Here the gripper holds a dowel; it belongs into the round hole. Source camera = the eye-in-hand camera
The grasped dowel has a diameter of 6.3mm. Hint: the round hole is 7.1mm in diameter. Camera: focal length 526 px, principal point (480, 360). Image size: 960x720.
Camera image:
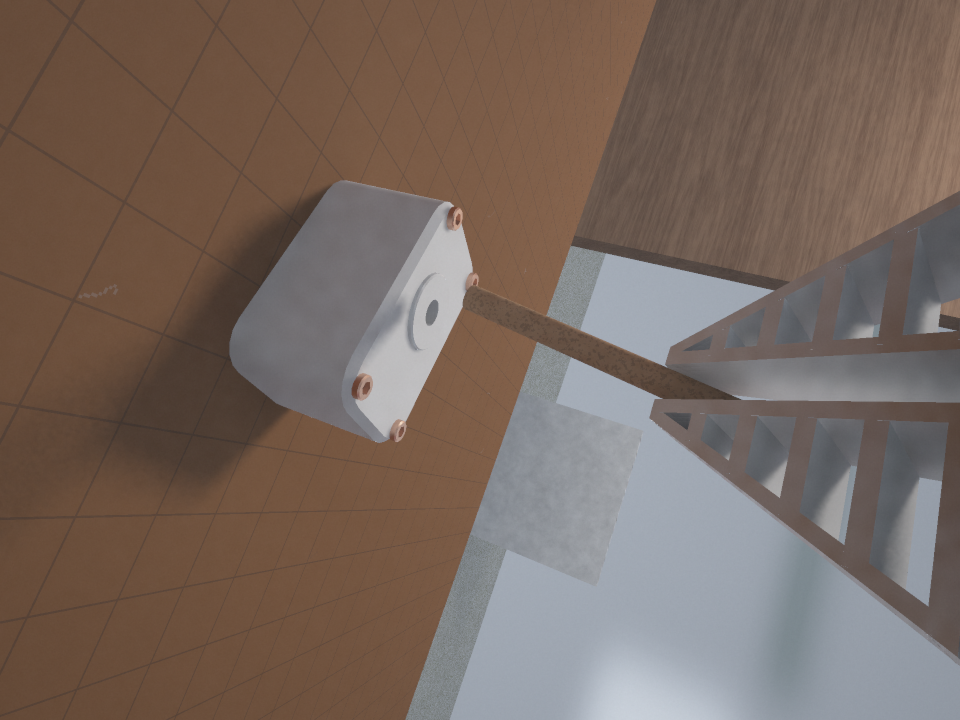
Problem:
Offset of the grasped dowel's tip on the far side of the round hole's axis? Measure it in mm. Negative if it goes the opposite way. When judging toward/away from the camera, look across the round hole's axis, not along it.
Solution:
-5.6
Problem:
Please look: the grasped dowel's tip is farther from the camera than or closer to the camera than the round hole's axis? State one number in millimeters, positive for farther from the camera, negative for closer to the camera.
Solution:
-5.6
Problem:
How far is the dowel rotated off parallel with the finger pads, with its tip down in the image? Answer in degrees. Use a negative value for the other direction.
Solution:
-9
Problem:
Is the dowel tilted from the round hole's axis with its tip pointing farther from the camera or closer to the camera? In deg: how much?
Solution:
5° farther
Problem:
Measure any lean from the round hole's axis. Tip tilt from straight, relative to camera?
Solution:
5° away from the camera.
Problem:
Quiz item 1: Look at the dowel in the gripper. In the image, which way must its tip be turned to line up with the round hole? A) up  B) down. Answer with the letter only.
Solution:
B
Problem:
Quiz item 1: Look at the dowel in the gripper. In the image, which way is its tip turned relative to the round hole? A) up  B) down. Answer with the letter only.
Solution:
A
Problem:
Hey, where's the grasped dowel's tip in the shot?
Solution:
(470, 297)
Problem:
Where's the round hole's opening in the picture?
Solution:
(432, 312)
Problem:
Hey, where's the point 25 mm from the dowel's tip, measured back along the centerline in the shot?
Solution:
(562, 338)
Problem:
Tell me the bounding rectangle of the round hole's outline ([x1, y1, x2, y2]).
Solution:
[425, 299, 438, 326]
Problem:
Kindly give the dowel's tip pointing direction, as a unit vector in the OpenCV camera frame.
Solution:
[-0.83, -0.41, 0.37]
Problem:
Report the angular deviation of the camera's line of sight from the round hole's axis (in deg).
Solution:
66
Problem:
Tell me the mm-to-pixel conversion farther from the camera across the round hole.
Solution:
1.6
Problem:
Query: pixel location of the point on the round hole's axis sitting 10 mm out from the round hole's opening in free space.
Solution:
(467, 322)
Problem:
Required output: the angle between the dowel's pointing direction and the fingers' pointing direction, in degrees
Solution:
34
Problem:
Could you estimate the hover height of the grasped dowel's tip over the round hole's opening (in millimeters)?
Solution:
11.0
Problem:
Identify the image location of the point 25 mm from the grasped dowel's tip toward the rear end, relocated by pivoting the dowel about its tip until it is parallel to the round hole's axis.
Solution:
(570, 323)
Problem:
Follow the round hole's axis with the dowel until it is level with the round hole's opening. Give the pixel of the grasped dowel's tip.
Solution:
(429, 286)
